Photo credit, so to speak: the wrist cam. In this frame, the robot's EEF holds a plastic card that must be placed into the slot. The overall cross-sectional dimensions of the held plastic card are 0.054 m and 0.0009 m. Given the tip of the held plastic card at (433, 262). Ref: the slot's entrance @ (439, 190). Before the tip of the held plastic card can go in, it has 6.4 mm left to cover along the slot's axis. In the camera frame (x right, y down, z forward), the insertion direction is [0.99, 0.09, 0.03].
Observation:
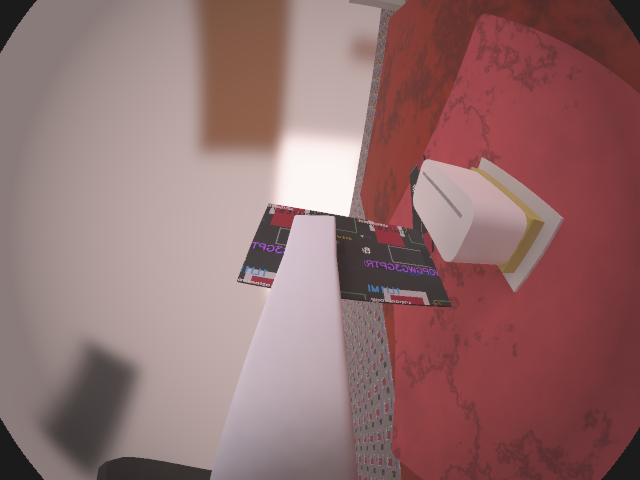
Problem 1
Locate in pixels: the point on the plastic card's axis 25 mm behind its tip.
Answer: (388, 256)
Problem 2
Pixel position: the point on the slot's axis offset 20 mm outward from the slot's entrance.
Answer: (407, 185)
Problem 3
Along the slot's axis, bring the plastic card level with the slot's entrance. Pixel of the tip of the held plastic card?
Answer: (443, 263)
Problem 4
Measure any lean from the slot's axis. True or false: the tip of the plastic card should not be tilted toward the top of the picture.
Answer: False
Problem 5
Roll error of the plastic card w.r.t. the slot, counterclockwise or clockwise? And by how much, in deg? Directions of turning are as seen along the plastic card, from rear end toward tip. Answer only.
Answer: 1° clockwise
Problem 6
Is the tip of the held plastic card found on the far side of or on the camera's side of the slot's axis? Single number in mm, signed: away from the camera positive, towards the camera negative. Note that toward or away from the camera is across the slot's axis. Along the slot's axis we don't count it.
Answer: -13.7
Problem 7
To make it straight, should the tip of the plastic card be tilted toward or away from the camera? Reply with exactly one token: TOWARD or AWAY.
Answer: TOWARD
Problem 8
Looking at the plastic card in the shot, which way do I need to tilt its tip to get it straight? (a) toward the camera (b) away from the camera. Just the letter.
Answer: a
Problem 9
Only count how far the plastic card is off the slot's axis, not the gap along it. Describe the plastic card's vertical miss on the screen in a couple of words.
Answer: Too far down
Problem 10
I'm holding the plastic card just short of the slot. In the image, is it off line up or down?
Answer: down
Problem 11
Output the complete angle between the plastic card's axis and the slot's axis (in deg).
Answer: 5
